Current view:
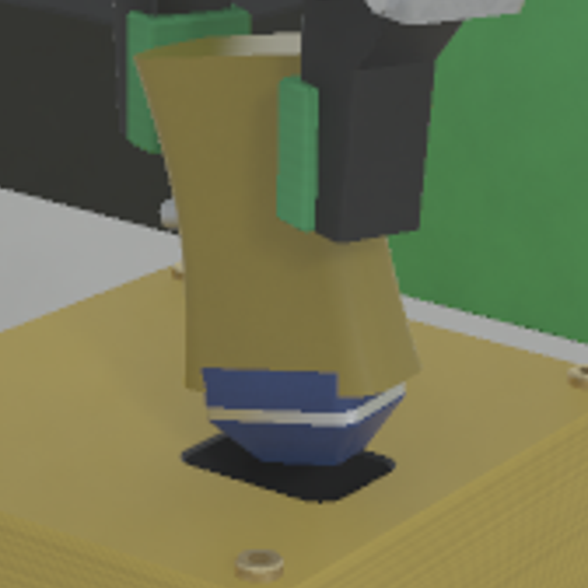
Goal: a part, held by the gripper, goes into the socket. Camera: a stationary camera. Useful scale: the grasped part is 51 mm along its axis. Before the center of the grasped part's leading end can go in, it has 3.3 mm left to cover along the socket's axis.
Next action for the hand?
Swing the part's top 9° right and 6° towards the camera, pivoting on its tip. Roll it 4° clockwise, as seen from its top. Move the part 0.0031 m left and 0.0050 m away from the camera. Then guide it straight in.
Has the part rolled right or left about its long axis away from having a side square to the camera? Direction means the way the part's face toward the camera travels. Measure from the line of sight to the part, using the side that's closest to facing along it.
left
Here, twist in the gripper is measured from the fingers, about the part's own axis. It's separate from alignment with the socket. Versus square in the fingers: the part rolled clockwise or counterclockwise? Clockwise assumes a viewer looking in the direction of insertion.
counterclockwise
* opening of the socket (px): (288, 460)
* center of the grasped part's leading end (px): (313, 453)
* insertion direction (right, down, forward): [-0.05, 0.93, 0.38]
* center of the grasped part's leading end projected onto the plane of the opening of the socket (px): (312, 477)
